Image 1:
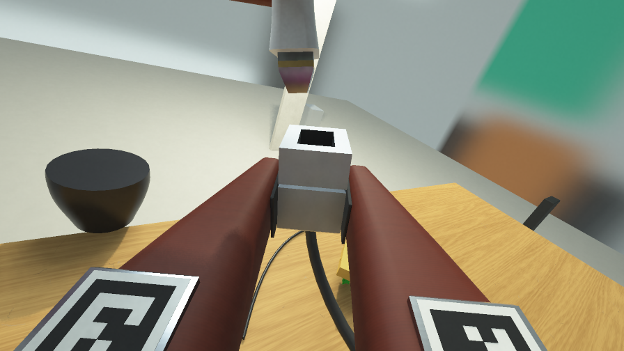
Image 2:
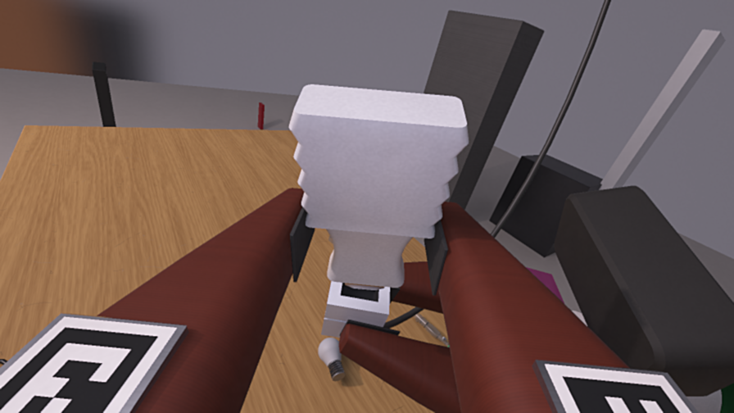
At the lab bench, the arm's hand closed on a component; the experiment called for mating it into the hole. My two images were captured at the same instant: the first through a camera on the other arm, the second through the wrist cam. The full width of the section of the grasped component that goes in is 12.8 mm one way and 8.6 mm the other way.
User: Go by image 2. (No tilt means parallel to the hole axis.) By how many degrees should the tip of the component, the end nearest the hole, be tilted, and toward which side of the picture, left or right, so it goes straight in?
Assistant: 6° to the left
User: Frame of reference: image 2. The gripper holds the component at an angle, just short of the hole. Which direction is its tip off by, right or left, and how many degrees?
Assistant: Right, 6 degrees
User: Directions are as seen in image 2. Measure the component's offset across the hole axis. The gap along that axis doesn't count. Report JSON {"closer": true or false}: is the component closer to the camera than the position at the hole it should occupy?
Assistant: {"closer": true}
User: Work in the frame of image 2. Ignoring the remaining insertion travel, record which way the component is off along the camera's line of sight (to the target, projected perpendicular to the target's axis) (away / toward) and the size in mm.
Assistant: Toward, 6.0 mm
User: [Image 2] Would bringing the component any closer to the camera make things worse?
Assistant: Yes
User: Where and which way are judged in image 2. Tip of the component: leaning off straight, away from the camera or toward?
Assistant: Away
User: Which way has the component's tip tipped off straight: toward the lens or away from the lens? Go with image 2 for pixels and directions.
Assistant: Away from the lens, by 7°.
